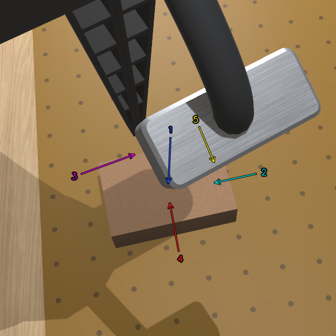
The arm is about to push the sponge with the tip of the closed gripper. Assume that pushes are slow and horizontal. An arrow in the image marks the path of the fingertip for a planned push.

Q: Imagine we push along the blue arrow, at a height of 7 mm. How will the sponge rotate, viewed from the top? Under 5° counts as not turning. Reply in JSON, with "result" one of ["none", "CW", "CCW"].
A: {"result": "none"}
